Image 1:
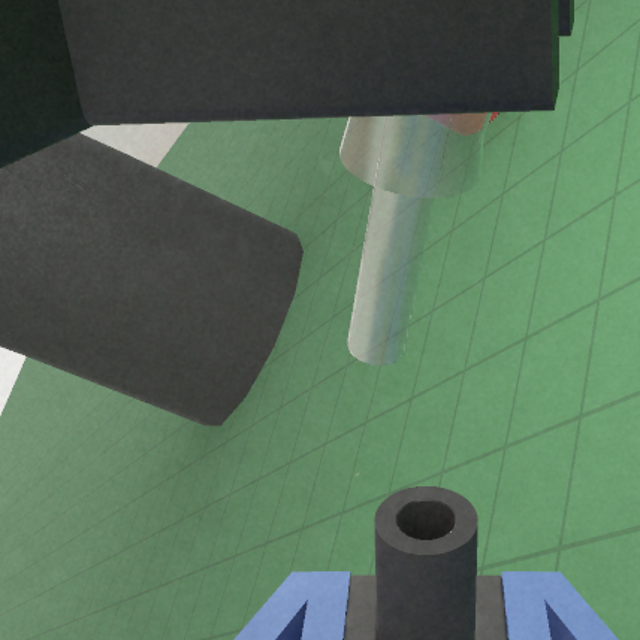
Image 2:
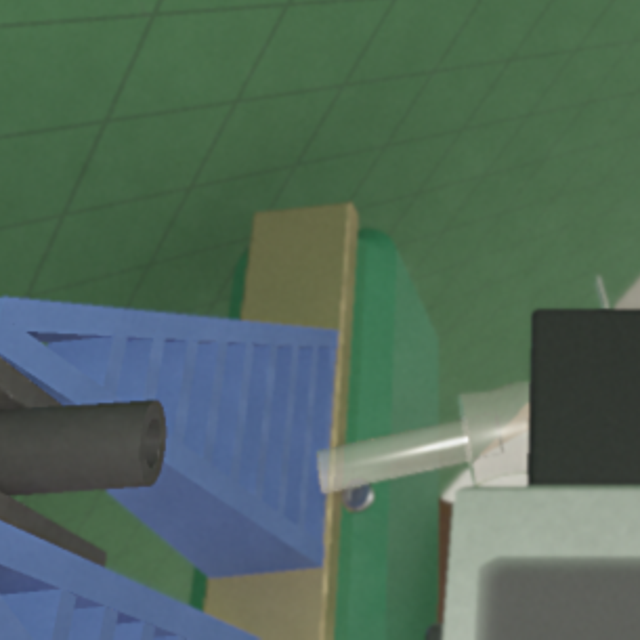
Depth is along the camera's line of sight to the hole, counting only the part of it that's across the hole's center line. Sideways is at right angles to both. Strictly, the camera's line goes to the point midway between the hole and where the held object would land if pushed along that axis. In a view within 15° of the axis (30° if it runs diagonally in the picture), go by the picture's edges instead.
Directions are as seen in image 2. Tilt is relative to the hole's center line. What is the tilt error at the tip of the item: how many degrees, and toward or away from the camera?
7° toward the camera

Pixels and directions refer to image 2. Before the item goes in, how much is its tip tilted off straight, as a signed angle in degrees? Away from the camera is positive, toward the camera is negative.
-7°

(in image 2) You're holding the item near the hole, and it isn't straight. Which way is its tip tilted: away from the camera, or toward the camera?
toward

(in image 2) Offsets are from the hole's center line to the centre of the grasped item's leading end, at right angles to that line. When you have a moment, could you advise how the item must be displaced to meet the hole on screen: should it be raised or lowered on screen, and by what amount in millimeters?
Raised, 3.3 mm

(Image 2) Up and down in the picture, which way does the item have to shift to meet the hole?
Up

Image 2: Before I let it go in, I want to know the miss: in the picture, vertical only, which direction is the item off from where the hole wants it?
Down

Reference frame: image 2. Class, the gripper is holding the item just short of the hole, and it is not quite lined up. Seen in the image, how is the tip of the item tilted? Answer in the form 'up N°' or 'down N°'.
down 8°
